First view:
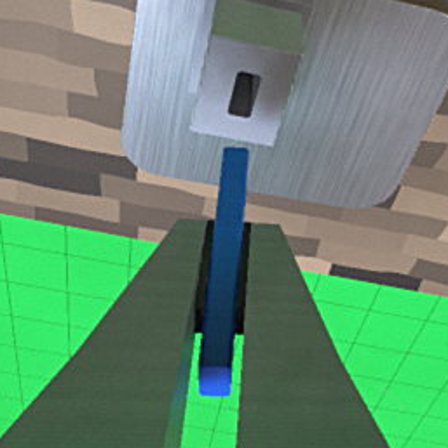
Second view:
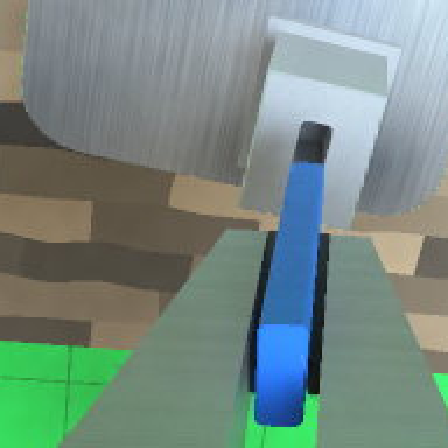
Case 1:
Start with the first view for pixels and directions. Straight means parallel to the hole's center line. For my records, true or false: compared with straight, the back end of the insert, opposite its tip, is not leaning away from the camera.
False
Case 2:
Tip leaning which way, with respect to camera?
Toward the camera.
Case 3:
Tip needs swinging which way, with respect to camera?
Away from the camera.
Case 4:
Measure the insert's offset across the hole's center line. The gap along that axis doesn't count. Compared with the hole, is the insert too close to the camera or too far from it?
Too far
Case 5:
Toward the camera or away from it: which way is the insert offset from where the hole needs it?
Away
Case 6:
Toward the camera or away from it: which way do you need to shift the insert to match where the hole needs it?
Toward
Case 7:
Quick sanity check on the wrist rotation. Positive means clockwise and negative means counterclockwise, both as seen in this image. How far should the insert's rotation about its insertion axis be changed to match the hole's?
10°
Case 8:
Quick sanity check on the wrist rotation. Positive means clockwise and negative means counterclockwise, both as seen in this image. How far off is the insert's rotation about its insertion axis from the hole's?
-10°
